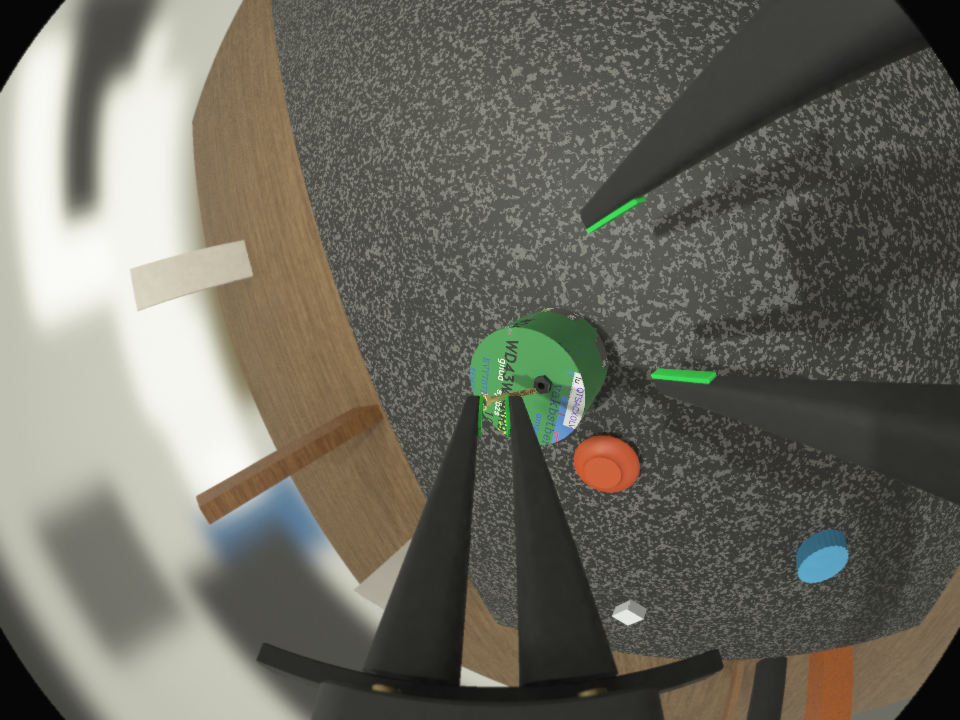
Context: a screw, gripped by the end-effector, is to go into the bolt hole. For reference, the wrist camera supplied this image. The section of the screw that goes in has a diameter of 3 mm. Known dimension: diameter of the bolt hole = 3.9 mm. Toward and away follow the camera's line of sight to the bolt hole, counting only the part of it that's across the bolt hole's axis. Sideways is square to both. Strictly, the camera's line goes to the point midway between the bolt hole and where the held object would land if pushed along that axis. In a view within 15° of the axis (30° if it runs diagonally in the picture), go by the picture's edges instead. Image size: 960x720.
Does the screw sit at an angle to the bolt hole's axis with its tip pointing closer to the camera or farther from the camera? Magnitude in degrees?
closer, 19°

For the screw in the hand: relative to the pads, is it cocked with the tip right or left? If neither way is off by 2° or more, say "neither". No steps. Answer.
right

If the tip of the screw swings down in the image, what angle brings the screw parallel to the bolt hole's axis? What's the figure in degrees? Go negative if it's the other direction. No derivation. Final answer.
-28

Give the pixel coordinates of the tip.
(534, 390)

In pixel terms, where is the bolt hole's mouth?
(541, 386)

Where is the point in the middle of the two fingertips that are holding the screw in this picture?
(494, 398)

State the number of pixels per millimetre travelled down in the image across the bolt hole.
2.0

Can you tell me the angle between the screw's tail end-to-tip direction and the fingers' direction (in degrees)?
64°

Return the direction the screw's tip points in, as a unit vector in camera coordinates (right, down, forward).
[0.91, -0.13, 0.38]

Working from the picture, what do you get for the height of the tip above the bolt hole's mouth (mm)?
6.0 mm

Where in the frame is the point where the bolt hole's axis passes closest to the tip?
(536, 391)

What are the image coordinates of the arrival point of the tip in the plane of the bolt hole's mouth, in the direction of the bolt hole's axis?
(539, 385)
